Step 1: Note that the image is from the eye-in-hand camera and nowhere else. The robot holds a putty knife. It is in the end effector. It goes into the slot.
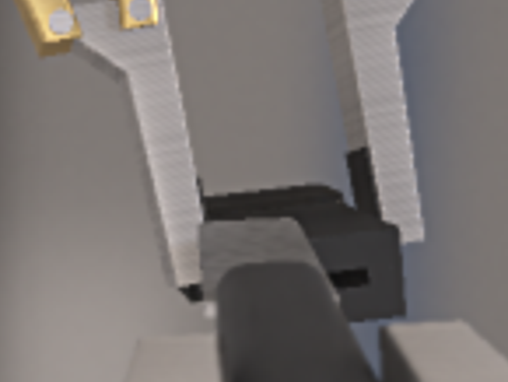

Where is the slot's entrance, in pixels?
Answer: [318, 282]
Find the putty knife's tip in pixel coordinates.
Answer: [245, 222]
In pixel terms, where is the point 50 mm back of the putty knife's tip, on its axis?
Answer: [261, 274]
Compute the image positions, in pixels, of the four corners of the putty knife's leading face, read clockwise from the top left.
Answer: [200, 222], [290, 217], [290, 222], [200, 227]
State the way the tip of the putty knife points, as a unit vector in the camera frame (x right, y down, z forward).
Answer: [-0.01, -0.15, 0.99]
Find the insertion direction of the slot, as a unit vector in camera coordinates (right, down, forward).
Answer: [-0.16, -0.12, 0.98]
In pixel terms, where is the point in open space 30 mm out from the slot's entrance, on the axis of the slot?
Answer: [363, 312]
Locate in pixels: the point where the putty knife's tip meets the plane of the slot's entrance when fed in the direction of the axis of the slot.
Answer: [243, 221]
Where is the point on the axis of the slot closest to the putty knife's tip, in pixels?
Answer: [321, 284]
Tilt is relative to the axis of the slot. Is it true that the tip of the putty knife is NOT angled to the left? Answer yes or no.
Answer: yes
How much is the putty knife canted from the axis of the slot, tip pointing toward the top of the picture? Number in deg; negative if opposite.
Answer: +2
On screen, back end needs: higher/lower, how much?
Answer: Higher, 2°
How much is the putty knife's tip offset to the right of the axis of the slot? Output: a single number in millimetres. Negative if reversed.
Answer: -14.0
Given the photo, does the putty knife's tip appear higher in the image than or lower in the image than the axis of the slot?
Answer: higher
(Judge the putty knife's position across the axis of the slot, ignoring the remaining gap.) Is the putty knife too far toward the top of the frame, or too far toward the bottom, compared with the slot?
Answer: Too far toward the top
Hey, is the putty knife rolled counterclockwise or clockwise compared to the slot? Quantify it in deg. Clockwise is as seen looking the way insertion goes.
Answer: clockwise, 2°
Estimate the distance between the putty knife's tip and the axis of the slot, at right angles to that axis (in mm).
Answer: 18.1 mm
